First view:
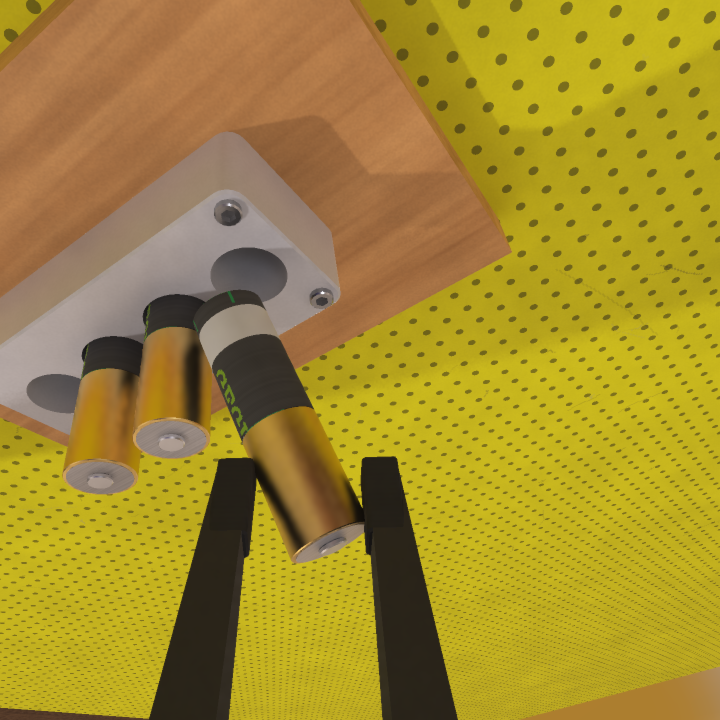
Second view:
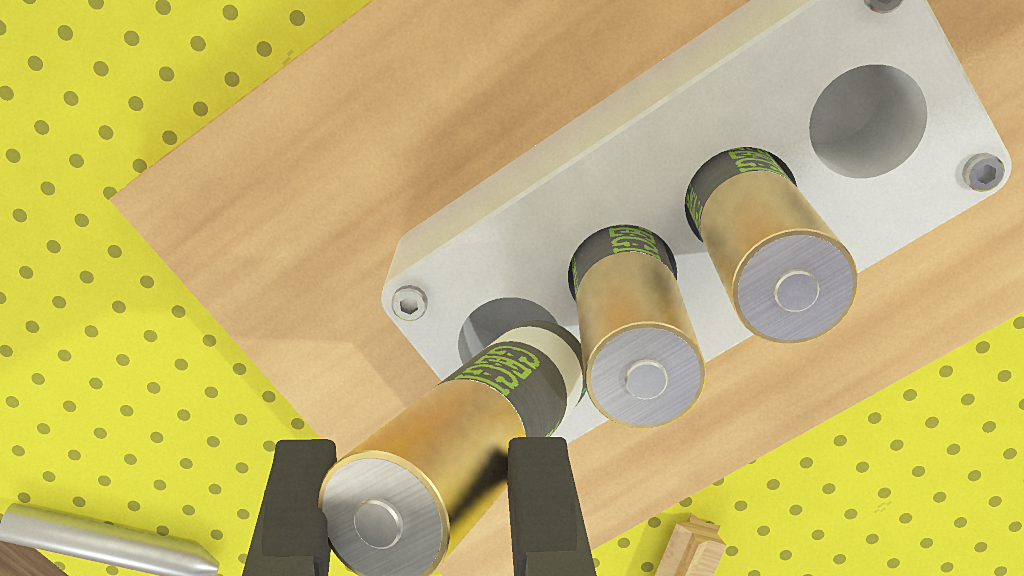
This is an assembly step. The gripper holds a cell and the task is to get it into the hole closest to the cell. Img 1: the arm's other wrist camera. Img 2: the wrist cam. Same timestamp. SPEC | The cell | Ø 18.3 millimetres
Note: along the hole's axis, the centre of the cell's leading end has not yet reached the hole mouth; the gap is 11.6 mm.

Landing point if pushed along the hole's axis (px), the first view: [227, 281]
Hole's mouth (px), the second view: [510, 345]
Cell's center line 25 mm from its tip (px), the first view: [263, 391]
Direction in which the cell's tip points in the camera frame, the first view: [-0.43, -0.79, 0.44]
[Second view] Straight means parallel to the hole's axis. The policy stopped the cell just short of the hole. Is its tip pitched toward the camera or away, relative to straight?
Its tip is pitched away from the camera.
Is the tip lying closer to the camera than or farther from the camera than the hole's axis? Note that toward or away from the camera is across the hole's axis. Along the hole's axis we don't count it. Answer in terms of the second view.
Closer
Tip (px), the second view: [542, 367]
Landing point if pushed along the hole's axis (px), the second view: [541, 340]
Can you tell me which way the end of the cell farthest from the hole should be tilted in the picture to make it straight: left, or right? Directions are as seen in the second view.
Right
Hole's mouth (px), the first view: [249, 276]
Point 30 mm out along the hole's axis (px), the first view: [251, 362]
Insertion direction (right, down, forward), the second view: [0.02, -0.38, 0.92]
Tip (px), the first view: [227, 312]
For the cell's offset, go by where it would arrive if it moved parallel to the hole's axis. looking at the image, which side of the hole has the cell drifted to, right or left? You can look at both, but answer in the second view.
right
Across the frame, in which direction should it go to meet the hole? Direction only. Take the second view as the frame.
left
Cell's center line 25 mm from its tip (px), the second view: [493, 413]
